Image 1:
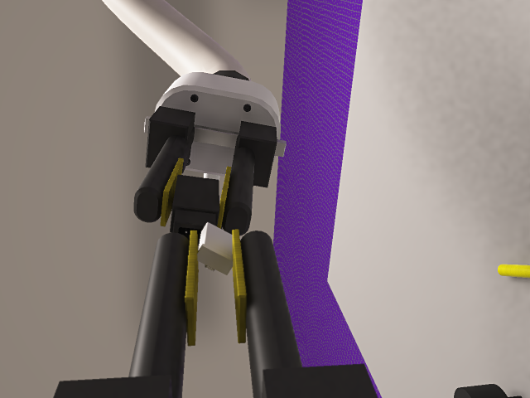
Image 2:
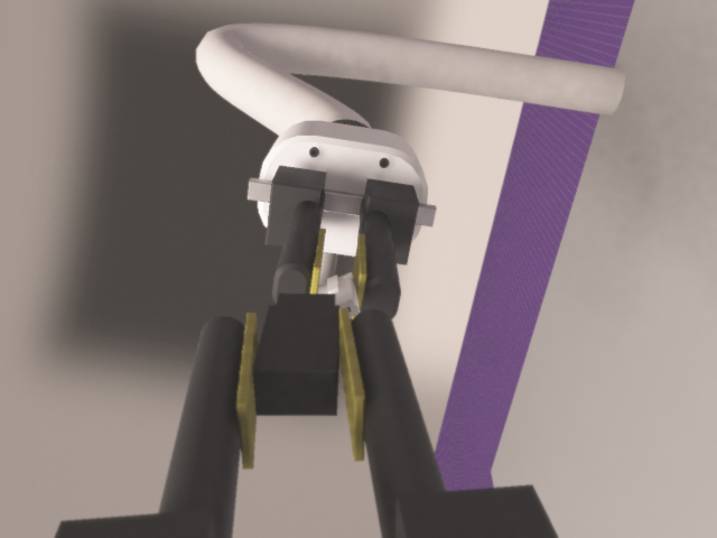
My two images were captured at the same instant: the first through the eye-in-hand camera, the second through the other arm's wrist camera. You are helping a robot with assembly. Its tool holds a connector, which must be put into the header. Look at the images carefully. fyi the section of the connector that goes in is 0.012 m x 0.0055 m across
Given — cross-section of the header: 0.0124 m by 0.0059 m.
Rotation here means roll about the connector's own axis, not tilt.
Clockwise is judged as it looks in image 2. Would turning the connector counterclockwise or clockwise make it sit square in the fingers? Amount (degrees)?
30° clockwise
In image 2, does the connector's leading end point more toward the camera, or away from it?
toward
